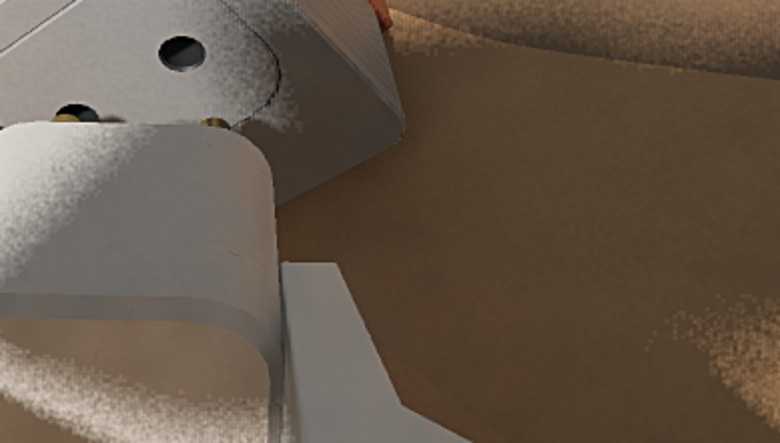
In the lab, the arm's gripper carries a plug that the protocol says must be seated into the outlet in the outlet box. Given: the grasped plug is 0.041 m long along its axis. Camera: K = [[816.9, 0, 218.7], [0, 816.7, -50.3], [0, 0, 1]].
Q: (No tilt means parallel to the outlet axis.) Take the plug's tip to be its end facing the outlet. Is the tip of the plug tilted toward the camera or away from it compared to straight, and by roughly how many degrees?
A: Away from the camera, 10°

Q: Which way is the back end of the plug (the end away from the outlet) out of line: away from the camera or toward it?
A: Toward it

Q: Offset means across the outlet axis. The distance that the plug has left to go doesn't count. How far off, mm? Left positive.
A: -2.1 mm

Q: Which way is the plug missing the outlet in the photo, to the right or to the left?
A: It's missing it to the right.

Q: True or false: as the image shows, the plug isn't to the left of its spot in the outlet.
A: True

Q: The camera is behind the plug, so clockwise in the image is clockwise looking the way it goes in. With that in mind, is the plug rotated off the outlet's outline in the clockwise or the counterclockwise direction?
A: It's rotated off in the clockwise direction.

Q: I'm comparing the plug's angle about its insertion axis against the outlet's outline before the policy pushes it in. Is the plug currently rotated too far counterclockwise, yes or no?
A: No.

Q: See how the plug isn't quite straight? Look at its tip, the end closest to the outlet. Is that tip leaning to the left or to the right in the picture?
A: Right

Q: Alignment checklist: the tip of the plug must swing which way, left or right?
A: left

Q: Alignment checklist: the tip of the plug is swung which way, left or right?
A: right
